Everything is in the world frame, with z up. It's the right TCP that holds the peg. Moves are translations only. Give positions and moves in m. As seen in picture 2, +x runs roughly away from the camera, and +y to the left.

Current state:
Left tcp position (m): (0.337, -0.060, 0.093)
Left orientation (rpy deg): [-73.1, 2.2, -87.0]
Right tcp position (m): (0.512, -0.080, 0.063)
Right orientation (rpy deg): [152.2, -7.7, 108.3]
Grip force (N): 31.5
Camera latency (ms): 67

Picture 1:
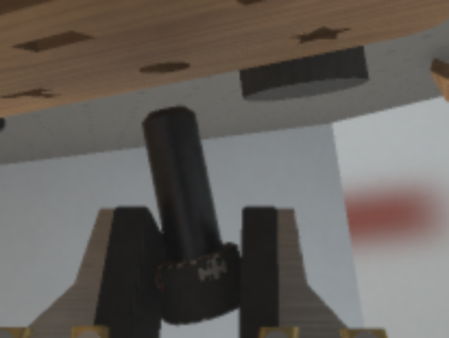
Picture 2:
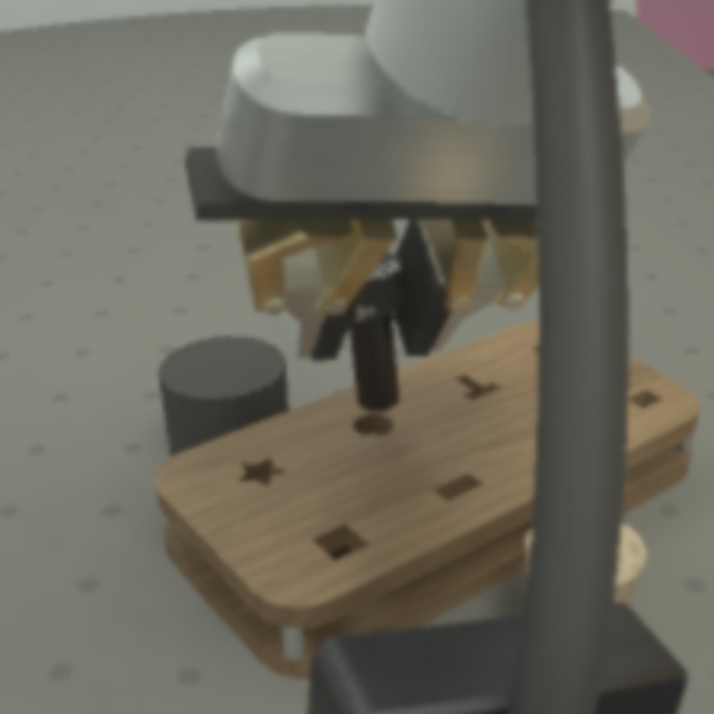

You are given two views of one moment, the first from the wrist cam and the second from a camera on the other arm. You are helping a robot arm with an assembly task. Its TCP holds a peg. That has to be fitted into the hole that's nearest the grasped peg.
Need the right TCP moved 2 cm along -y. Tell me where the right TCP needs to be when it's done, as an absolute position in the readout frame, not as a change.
(0.512, -0.100, 0.063)
